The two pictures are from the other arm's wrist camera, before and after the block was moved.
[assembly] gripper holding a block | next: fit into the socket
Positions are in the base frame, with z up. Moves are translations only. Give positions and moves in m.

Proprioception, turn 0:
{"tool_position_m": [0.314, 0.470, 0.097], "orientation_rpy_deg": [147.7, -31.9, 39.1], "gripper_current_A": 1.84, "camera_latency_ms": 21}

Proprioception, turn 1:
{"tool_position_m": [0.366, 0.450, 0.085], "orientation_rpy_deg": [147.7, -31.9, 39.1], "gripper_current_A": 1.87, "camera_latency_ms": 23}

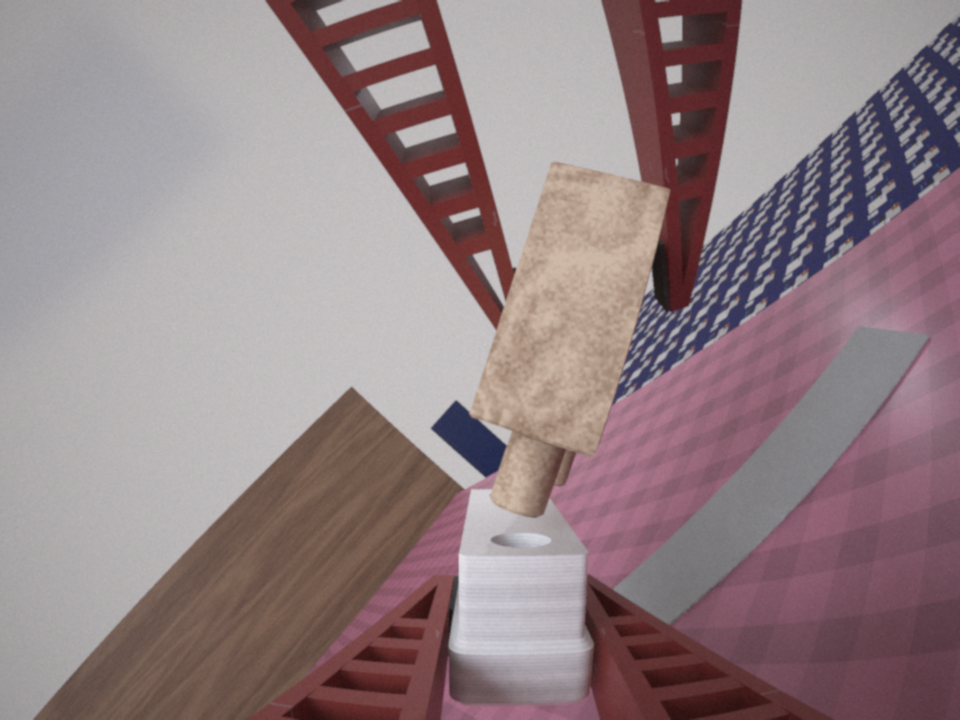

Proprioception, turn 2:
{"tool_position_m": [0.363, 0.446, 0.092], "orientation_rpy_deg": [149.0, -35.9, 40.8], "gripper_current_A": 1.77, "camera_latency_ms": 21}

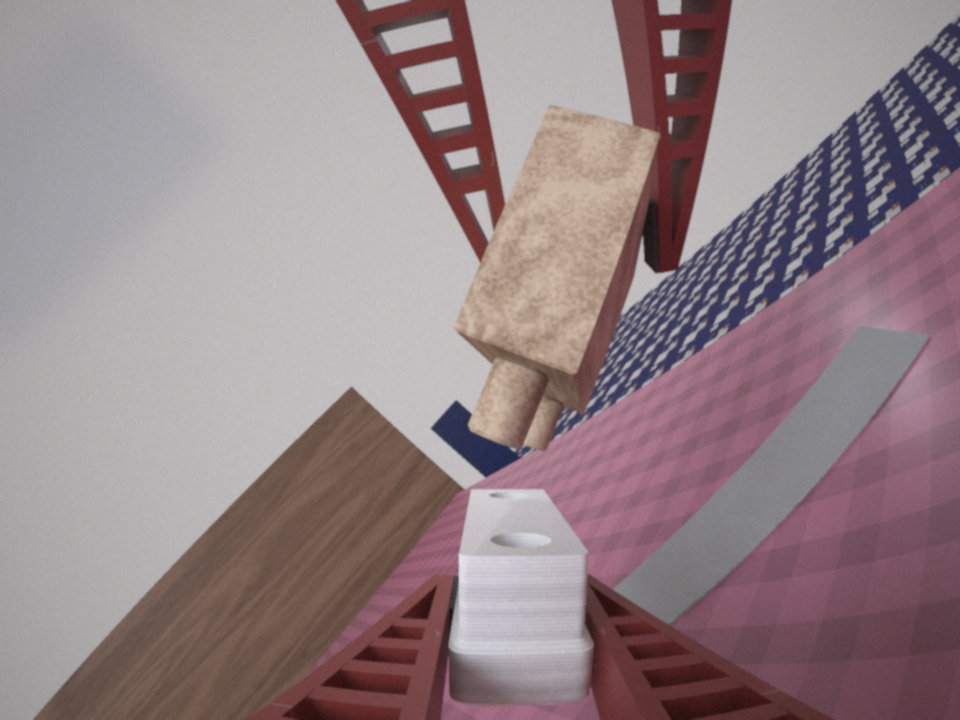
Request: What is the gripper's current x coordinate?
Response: 0.363 m
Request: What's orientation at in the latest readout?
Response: [149.0, -35.9, 40.8]
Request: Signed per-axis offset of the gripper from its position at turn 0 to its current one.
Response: [0.049, -0.024, -0.005]
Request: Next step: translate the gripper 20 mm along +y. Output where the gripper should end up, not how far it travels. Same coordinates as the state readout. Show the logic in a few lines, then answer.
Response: Now at [0.363, 0.446, 0.092]
Move by [0.000, 0.020, 0.000]
x: 0.363 + 0.000 = 0.363
y: 0.446 + 0.020 = 0.466
z: 0.092 + 0.000 = 0.092
Answer: [0.363, 0.466, 0.092]
